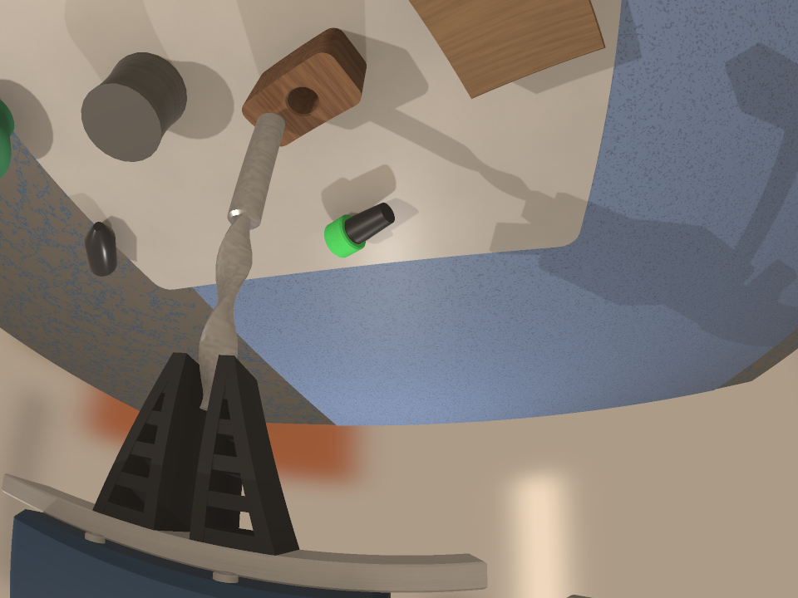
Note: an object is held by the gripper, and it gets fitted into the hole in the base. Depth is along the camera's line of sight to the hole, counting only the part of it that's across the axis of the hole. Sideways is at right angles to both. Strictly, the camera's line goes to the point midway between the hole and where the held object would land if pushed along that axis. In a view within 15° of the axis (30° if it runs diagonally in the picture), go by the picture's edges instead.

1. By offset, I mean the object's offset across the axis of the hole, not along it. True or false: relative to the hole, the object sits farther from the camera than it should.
True
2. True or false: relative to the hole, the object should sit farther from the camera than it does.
False
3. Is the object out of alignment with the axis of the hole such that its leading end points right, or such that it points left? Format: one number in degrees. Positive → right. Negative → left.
-4
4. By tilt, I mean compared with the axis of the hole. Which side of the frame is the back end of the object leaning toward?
Right
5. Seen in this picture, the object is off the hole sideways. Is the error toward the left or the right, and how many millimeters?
Toward the left, 8 mm
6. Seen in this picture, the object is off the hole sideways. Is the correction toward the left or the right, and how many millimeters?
Toward the right, 8 mm
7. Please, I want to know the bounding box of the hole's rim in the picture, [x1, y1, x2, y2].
[287, 87, 318, 114]
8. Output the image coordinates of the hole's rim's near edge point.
(308, 89)
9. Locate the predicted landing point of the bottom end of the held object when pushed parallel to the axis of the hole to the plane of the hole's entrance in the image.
(274, 115)
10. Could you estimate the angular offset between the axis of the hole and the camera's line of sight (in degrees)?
32°
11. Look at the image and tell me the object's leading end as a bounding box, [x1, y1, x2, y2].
[260, 113, 282, 129]
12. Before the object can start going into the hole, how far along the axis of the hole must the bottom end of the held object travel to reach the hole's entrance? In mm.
5 mm
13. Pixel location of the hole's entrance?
(302, 101)
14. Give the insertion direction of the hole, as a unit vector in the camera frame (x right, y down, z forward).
[0.01, -0.85, 0.53]
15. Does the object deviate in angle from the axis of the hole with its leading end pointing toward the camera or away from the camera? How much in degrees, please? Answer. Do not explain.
Toward, 7°
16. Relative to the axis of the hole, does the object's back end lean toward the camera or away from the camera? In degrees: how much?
Away, 7°
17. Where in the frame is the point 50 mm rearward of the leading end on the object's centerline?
(241, 230)
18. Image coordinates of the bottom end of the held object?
(271, 121)
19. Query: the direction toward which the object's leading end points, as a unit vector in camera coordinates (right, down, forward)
[0.01, -0.92, 0.39]
